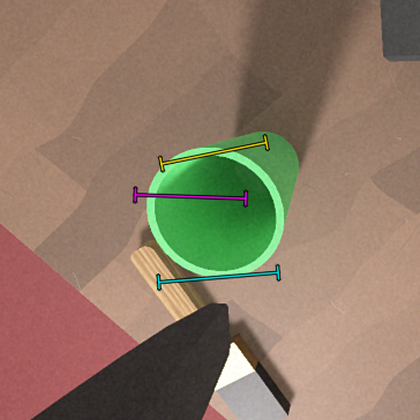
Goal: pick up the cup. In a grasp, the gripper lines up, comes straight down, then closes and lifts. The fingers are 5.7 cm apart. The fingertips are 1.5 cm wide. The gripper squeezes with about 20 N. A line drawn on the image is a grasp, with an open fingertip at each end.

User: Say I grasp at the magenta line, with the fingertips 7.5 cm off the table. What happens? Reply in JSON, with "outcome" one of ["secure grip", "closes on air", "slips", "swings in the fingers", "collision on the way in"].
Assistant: {"outcome": "secure grip"}
